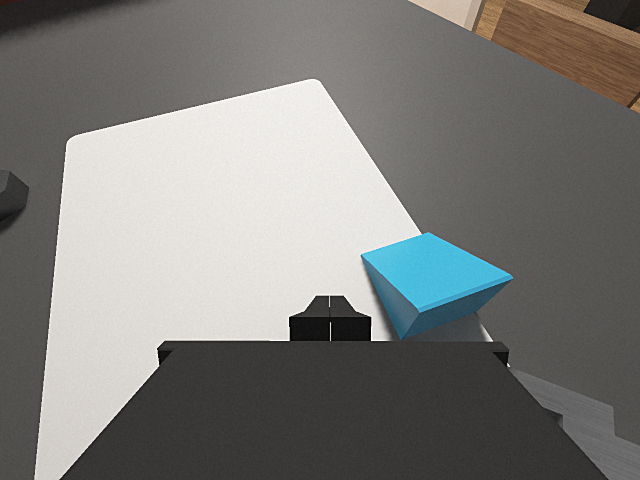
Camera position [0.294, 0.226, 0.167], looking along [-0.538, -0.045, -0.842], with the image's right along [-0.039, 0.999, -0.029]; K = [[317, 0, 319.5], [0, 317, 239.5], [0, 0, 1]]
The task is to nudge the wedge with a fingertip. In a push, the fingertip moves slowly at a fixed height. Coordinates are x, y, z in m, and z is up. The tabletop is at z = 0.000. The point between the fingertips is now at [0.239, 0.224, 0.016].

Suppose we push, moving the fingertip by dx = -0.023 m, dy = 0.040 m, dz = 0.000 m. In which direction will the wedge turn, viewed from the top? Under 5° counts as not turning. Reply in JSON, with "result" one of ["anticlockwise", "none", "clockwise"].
{"result": "clockwise"}

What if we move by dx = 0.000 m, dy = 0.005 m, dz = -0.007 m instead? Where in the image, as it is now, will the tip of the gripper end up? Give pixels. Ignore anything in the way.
[339, 316]
